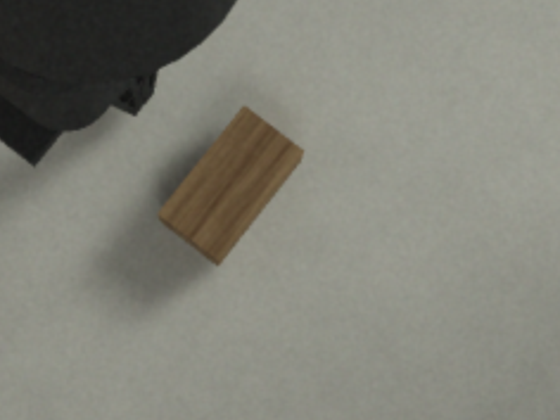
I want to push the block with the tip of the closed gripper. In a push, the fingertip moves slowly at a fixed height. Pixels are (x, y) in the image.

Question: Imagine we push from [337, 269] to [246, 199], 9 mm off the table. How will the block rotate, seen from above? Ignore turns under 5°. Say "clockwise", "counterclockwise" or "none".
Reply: none

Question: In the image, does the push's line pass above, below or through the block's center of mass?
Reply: Through it

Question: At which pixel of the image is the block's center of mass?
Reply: [231, 186]

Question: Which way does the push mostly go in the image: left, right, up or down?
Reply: left
